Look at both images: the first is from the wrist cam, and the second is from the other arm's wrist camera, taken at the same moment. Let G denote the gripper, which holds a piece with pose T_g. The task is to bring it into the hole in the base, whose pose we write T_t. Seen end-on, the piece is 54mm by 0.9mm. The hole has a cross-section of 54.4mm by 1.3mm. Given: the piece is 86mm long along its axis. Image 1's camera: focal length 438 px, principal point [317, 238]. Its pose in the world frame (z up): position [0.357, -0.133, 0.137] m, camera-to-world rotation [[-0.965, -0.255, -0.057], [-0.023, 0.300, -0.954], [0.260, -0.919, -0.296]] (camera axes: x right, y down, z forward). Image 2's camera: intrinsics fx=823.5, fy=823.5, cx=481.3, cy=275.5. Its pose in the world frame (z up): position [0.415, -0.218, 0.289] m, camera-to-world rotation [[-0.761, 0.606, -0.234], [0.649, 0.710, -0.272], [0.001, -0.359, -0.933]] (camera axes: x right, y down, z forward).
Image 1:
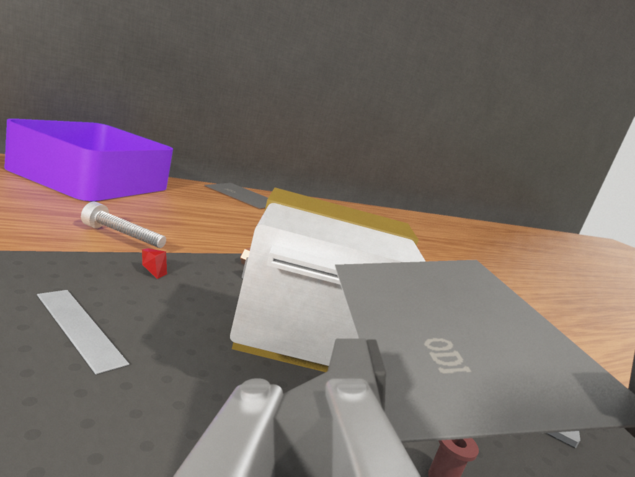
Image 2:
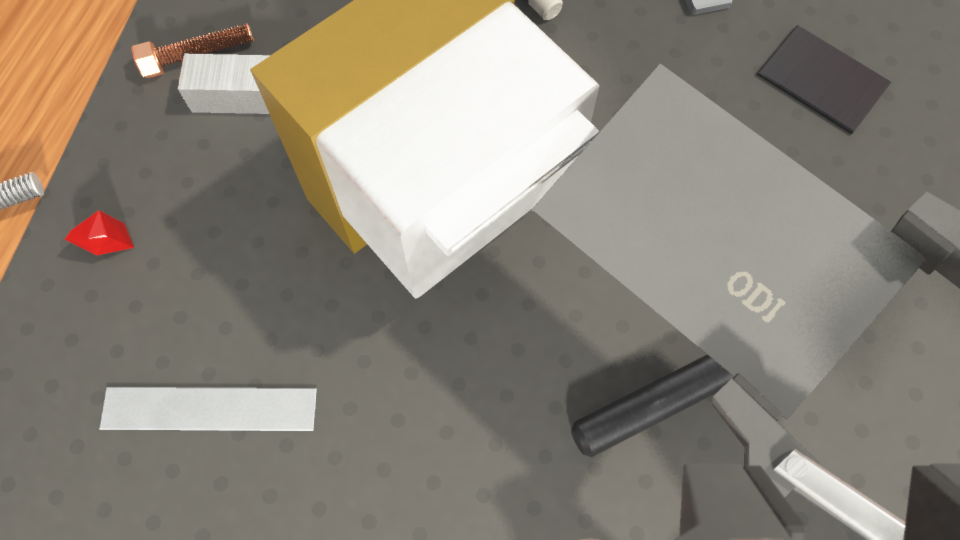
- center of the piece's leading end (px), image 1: [406, 262]
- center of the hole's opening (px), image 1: [340, 277]
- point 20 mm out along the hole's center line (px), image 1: [342, 300]
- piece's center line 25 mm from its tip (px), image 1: [428, 292]
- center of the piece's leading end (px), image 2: [595, 136]
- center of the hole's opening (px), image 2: [525, 192]
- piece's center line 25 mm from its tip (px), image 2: [666, 191]
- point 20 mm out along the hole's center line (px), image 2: [572, 241]
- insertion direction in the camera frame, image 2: [-0.65, -0.71, 0.27]
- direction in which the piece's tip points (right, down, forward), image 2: [-0.73, -0.64, 0.25]
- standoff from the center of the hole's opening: 5 mm
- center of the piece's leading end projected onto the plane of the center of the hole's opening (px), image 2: [584, 125]
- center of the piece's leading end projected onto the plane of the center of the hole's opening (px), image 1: [404, 258]

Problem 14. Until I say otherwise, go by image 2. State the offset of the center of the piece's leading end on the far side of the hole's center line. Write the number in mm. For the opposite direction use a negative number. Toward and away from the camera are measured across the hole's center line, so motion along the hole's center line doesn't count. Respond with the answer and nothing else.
-4

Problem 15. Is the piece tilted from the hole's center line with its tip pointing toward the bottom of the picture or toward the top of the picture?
down

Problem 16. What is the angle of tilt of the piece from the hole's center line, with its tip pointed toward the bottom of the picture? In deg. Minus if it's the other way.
6.0

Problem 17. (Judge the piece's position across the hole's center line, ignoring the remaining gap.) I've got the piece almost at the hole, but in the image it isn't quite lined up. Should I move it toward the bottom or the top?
bottom

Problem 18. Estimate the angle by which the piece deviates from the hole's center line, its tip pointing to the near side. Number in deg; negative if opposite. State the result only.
2.1

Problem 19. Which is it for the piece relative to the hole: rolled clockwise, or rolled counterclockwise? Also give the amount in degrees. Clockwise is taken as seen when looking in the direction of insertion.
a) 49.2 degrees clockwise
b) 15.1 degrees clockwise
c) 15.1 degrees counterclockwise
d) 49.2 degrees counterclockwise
c

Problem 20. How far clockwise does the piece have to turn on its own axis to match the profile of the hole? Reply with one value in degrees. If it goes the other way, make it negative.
15.1

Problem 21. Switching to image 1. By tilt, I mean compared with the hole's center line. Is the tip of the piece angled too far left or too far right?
Too far left
